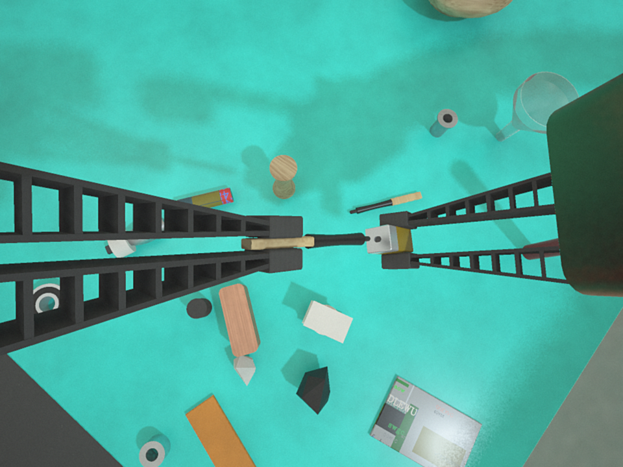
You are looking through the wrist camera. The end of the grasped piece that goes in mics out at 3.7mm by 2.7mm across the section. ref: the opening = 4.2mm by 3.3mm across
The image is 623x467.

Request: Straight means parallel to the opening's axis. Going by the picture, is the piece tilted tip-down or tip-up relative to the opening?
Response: tip-up
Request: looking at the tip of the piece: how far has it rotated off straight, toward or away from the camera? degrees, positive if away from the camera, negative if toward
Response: -5°
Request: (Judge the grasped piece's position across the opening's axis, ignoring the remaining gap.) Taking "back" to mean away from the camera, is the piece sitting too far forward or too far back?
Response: too far back
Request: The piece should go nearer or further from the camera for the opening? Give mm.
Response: Nearer, 1 mm.
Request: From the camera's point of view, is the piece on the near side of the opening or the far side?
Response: The far side.
